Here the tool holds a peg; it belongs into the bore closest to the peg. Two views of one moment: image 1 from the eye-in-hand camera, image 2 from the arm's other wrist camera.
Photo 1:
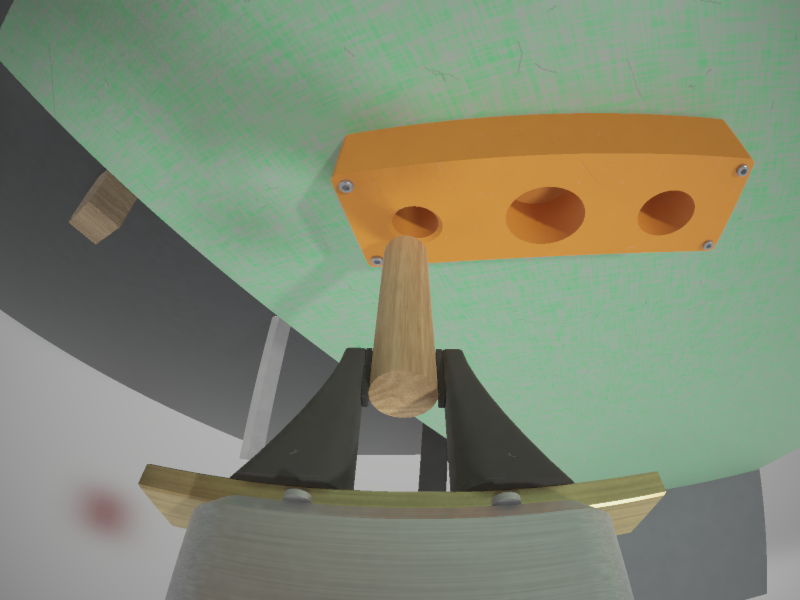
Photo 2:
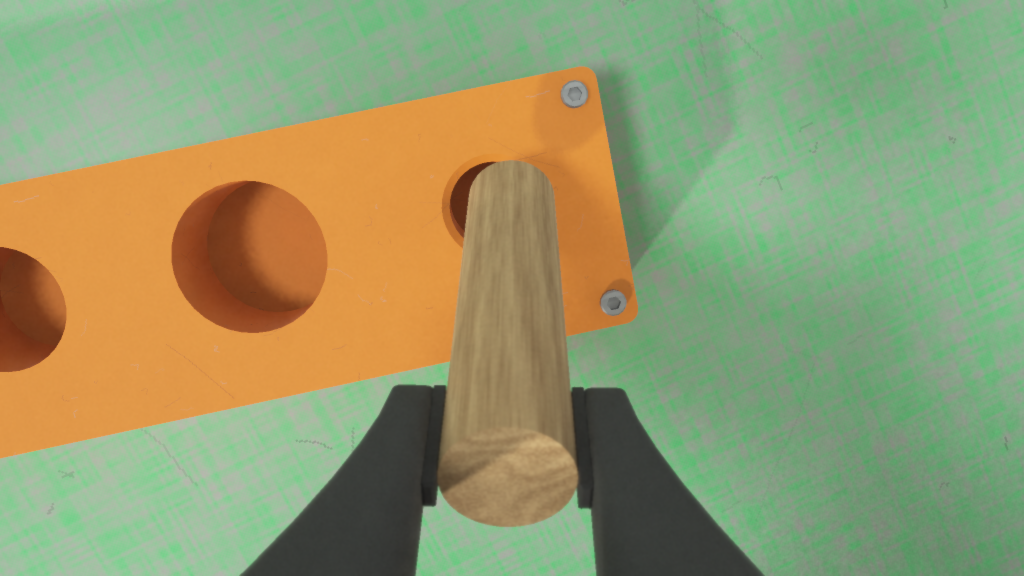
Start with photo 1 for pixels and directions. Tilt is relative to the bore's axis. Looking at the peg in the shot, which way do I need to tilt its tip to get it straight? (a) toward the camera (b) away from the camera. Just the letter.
a
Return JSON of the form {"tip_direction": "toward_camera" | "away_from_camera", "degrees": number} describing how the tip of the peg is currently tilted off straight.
{"tip_direction": "away_from_camera", "degrees": 24}
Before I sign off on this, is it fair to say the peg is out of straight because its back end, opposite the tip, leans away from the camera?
No
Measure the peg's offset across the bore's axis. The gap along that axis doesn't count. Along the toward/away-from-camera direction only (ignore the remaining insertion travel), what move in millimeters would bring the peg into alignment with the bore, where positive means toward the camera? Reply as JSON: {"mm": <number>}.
{"mm": 2.3}
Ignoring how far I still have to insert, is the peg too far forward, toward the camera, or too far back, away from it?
It's too far back.
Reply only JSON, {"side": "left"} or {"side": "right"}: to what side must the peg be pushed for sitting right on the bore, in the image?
{"side": "right"}
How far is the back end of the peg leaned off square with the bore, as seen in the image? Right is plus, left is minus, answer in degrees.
2°
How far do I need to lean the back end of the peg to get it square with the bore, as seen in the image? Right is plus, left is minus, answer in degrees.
-2°
